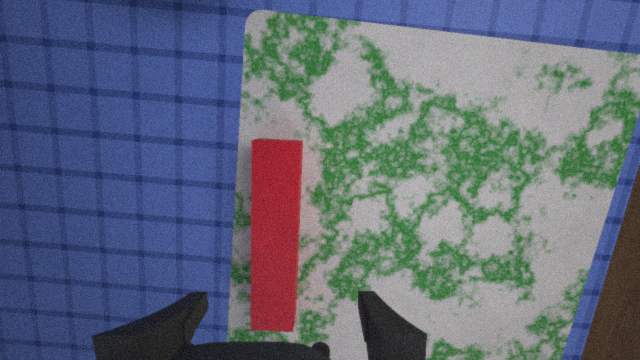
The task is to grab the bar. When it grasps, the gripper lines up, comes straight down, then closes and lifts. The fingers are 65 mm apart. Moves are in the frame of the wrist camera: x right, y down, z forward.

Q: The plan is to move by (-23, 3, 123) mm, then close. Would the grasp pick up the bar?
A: Yes.
